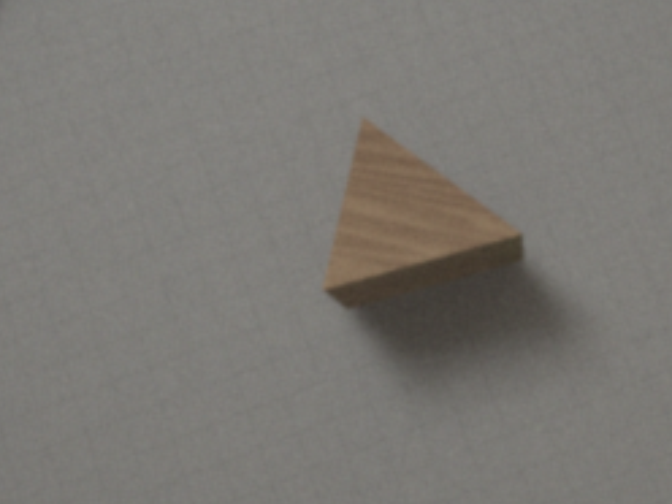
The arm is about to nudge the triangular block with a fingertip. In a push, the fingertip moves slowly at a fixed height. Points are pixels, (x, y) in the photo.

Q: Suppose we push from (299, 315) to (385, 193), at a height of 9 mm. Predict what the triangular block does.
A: It slides, and turns clockwise by about 25° (seen from above).
